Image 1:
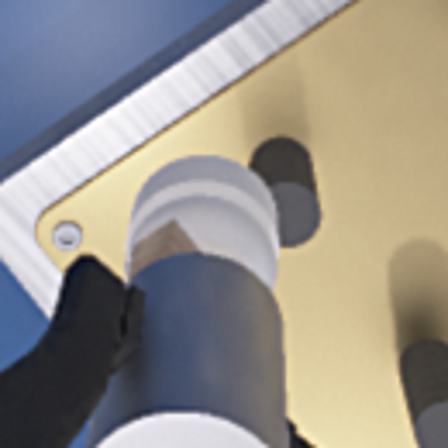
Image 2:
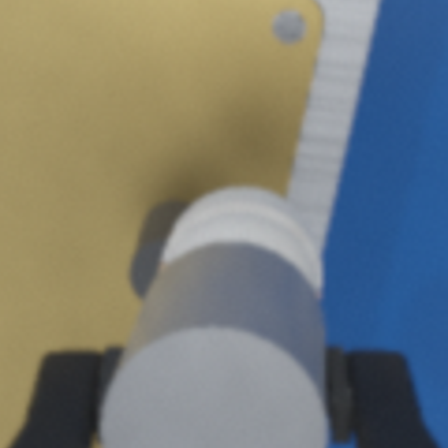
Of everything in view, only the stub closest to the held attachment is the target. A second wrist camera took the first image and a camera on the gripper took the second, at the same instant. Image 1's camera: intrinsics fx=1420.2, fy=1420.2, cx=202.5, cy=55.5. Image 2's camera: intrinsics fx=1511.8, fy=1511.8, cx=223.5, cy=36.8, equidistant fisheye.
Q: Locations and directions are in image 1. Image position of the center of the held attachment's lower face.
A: (204, 221)
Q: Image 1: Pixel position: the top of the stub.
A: (286, 216)
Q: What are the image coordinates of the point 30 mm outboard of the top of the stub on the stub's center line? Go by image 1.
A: (295, 301)
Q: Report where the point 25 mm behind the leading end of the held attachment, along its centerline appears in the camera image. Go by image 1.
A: (198, 306)
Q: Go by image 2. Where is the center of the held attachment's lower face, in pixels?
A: (243, 262)
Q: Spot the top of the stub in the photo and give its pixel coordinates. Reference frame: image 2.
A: (165, 275)
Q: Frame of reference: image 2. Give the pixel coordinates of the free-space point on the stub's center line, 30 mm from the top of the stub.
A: (150, 349)
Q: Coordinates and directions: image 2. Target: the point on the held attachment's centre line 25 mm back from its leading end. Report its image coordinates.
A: (234, 314)
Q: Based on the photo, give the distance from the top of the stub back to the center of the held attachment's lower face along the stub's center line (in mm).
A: 11.1
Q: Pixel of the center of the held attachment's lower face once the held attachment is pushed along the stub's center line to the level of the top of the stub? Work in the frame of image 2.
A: (244, 238)
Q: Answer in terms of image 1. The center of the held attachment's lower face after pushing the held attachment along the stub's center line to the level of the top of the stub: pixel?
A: (205, 193)
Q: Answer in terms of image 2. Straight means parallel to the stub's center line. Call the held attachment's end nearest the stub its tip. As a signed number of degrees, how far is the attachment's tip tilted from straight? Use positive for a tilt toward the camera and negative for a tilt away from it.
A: -3°
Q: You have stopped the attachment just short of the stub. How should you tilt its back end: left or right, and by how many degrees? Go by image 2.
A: Right, 2°
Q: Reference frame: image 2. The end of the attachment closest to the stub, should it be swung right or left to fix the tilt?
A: It should be swung left.
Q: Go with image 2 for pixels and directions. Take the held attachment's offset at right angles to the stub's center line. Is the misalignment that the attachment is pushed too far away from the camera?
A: No
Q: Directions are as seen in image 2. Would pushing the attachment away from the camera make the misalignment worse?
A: No
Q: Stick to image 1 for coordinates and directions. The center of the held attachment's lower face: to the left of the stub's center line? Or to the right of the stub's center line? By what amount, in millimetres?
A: 12.1 mm left
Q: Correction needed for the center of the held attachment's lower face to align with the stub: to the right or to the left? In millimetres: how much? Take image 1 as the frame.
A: 12.1 mm right
